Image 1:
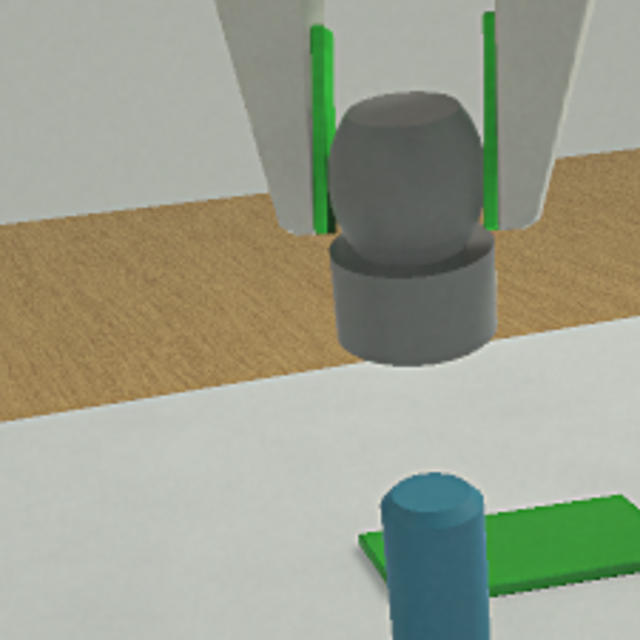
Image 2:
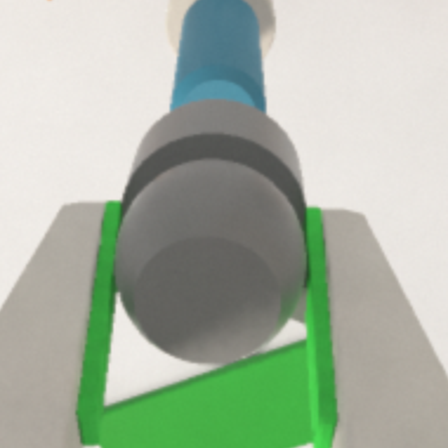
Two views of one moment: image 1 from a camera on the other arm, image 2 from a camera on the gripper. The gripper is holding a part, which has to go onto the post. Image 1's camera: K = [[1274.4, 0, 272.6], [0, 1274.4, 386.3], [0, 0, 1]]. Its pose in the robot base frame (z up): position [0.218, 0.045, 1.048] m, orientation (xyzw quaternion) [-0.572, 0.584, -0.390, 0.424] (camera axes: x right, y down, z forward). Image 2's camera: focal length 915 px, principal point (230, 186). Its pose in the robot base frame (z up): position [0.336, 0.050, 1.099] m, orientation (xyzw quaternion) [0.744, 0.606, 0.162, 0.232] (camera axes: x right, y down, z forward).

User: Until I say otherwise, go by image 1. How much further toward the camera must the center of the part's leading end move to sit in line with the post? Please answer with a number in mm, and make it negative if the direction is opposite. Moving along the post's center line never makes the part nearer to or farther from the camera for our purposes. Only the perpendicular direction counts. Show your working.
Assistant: Image 1: leading end at (416, 329), post at (431, 491)
Image 2: leading end at (216, 179), post at (218, 115)
Let g be the gap along the axis, d the offset away from image 1's camera, and s the offset to the right in image 1
s ≈ -0.5 mm
In image 1 it looks 24.4 mm out along the axis: 0.87 g + 0.49 d = 24.4
In image 2 it looks 9.1 mm out along the axis: 0.39 g + 0.91 d + 0.16 s = 9.1
Solving: g = 29.5 mm, d = -2.5 mm
=> -2.5
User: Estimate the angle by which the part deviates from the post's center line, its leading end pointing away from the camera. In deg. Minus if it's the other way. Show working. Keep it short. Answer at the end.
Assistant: If it were straight, the part would be seen about 68° from end-on
It's seen about 63° from end-on
Its rear end leans 68 - 63 = 5° toward the camera, so its leading end points away from the camera
=> 5
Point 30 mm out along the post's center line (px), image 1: (419, 320)
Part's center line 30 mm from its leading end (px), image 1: (404, 138)
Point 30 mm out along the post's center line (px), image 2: (216, 197)
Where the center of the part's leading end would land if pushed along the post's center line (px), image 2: (218, 100)
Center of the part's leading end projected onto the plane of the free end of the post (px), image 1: (428, 500)
